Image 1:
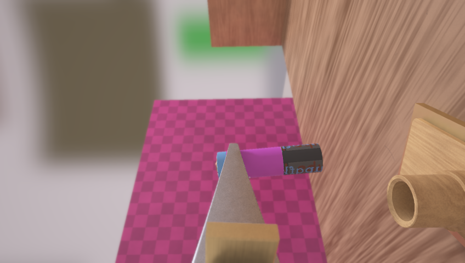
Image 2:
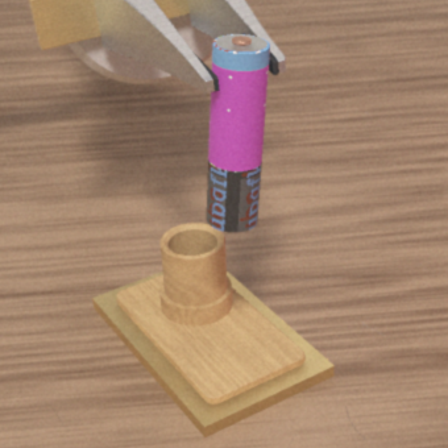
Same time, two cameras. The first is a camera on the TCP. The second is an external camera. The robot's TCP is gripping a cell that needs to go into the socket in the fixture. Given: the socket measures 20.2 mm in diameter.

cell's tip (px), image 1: (319, 157)
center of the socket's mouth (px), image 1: (400, 200)
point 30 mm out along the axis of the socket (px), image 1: (341, 201)
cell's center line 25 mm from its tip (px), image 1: (280, 160)
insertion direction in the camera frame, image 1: [1.00, -0.02, -0.01]
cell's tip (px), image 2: (231, 220)
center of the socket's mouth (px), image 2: (192, 239)
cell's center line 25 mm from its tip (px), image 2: (235, 156)
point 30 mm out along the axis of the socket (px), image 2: (188, 175)
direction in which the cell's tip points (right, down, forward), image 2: [-0.04, 0.86, 0.51]
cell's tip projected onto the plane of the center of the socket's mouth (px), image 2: (234, 290)
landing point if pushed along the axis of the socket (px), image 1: (367, 156)
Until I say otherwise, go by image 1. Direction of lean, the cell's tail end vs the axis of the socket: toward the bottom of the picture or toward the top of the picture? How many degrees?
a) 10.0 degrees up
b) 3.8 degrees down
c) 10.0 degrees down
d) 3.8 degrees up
b
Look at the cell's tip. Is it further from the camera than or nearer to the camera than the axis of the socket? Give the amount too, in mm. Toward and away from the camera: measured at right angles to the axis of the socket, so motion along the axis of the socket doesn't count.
30.5 mm further
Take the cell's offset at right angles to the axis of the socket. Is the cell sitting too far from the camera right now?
Yes
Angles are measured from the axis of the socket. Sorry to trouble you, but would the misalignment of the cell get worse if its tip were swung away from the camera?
No
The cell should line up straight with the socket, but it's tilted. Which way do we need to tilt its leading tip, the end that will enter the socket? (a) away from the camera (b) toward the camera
a
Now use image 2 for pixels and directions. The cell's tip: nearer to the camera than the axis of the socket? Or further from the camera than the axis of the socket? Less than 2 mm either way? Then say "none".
nearer
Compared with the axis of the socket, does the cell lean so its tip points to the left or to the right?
left
